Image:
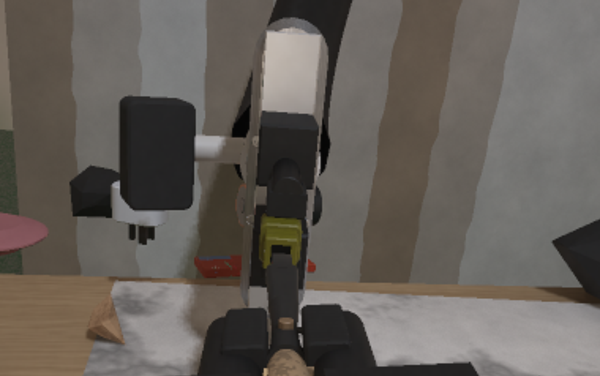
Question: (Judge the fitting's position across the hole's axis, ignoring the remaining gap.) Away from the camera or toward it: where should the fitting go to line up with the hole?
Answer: Away from it
